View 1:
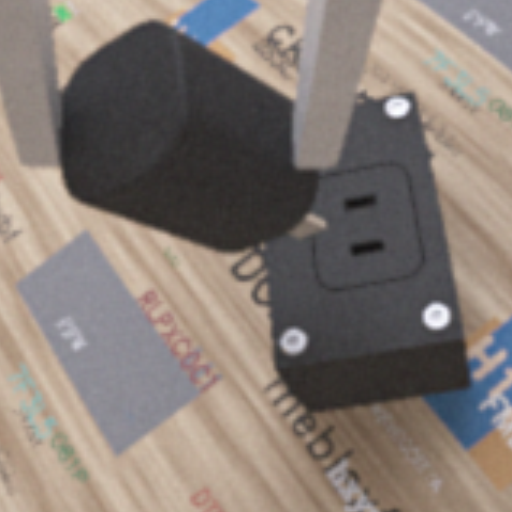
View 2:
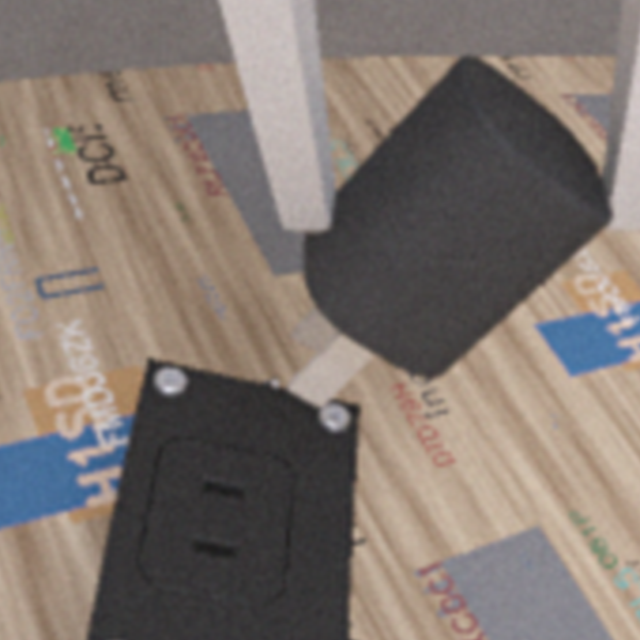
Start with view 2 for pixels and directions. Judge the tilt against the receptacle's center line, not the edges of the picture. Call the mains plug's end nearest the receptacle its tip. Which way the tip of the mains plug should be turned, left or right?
It should be turned to the right.
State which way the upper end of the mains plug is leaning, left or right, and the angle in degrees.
Right, 20 degrees
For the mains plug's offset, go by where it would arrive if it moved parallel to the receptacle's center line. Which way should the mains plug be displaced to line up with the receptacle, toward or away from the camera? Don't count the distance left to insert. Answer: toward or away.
toward
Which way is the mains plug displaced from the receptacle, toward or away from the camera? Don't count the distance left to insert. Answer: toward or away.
away
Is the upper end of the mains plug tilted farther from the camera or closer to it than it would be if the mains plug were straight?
farther
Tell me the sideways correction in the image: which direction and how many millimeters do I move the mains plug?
Left, 5.6 mm
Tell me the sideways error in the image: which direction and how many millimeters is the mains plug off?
Right, 5.6 mm
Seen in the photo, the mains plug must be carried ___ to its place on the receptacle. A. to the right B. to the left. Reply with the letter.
B
